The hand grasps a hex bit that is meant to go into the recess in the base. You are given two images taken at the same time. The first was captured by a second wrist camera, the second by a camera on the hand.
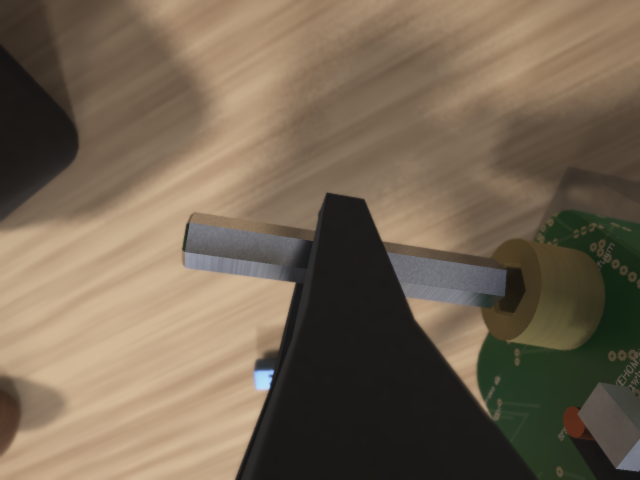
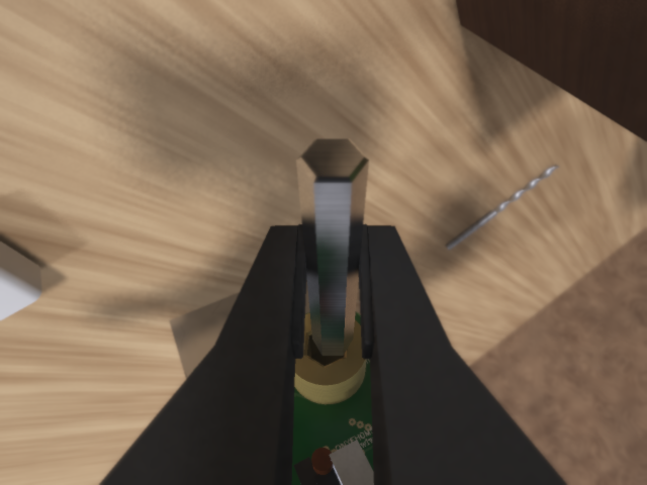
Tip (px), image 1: (494, 283)
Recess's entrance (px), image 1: (507, 288)
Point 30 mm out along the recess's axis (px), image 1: (359, 262)
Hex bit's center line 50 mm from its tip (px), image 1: (230, 245)
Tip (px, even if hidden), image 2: (332, 339)
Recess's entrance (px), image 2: (326, 344)
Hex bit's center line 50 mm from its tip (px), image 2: (332, 195)
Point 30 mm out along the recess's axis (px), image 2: (321, 273)
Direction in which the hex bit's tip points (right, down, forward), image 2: [0.02, 0.60, 0.80]
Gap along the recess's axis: 4 mm
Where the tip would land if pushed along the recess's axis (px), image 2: (332, 347)
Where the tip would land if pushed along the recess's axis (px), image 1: (512, 286)

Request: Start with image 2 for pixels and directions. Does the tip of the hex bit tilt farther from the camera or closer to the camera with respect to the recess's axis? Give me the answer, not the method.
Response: Farther

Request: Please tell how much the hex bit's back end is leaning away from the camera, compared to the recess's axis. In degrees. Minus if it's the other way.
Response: -3

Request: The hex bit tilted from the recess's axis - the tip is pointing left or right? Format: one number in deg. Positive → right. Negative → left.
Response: -1

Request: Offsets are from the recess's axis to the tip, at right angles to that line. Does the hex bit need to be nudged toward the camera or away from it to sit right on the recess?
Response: Away from it

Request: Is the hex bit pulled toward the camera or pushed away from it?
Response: pulled

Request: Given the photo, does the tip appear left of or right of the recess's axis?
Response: Right

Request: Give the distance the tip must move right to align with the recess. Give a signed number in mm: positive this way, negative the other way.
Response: -2
